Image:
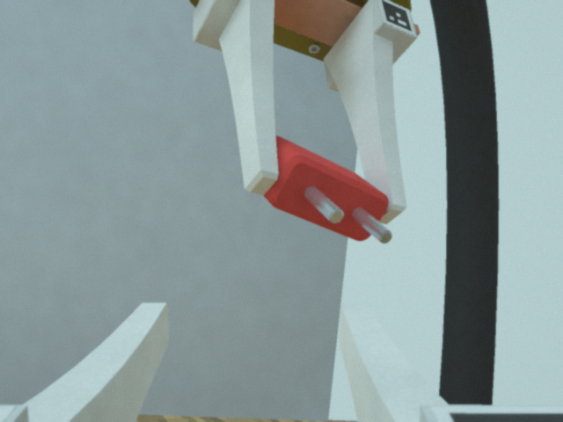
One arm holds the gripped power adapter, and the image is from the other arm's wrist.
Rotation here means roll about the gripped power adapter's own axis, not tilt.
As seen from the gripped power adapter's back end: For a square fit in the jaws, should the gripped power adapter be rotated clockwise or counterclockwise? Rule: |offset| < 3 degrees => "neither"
clockwise
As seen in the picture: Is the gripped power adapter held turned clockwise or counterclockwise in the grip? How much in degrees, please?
clockwise, 9 degrees
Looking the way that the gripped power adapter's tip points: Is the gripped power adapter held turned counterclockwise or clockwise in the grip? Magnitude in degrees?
counterclockwise, 9 degrees
